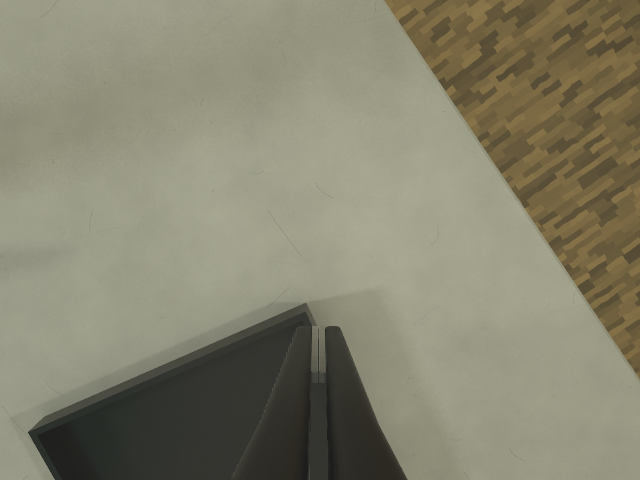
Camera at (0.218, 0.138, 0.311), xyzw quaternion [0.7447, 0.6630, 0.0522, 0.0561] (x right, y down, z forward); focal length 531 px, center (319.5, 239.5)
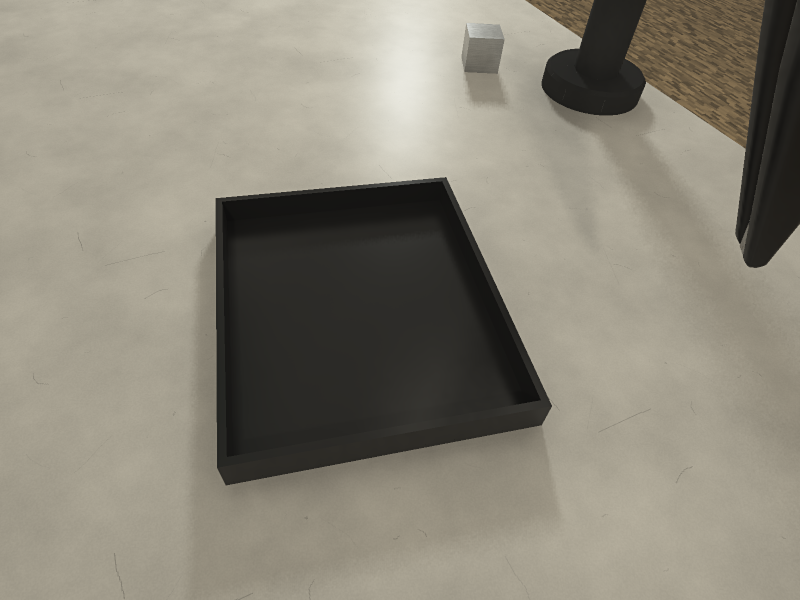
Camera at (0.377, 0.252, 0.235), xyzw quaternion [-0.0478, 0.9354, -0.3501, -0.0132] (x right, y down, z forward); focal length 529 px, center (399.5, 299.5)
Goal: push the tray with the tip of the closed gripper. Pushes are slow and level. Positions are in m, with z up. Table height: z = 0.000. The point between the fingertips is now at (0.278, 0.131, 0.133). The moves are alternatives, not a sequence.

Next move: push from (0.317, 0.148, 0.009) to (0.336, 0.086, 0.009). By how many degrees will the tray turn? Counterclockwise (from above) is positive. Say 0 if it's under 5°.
14

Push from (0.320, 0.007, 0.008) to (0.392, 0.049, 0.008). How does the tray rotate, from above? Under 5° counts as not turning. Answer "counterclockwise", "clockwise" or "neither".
neither

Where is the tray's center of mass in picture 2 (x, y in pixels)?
(359, 303)
